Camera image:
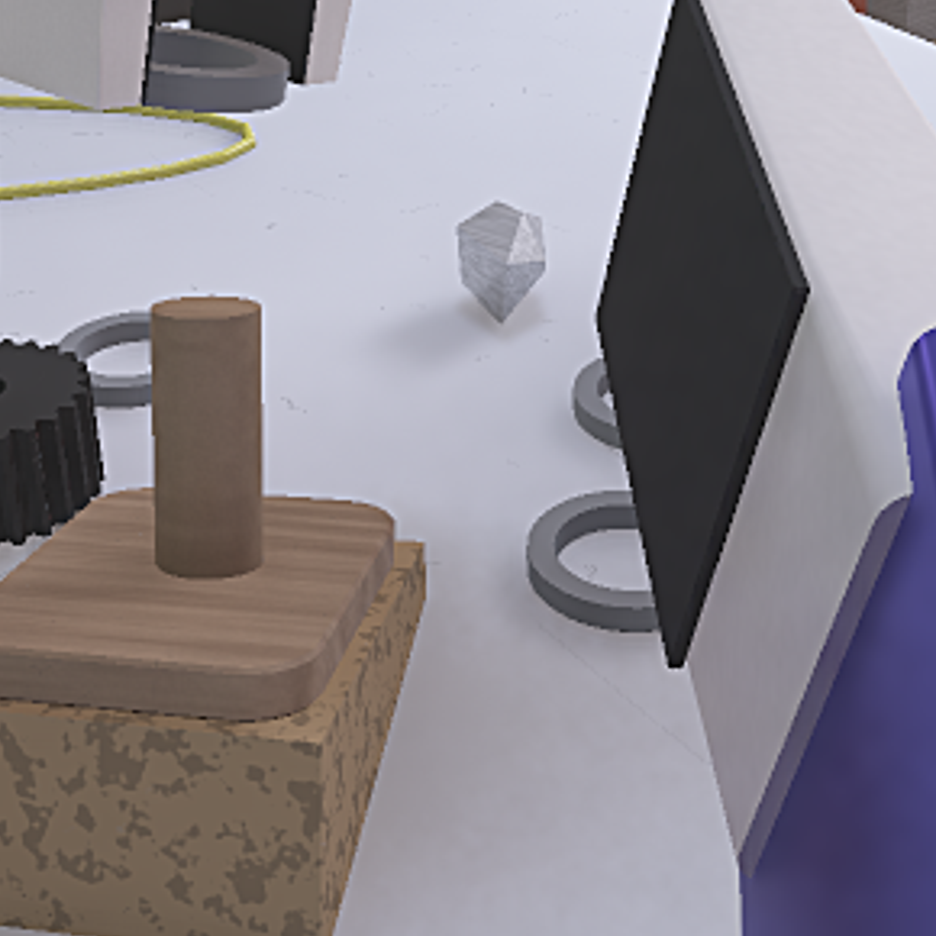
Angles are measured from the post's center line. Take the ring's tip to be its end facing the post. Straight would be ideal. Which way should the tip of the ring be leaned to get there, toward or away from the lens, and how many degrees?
Toward the lens, 8°

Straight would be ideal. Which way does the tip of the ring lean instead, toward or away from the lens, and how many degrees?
Away from the lens, 8°

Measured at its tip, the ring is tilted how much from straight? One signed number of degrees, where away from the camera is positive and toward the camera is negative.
+8°

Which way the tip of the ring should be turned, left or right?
It should be turned to the right.

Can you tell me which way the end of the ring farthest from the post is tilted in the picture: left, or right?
Right

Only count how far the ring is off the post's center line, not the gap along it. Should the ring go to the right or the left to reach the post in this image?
The right

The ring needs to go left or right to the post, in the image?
Right
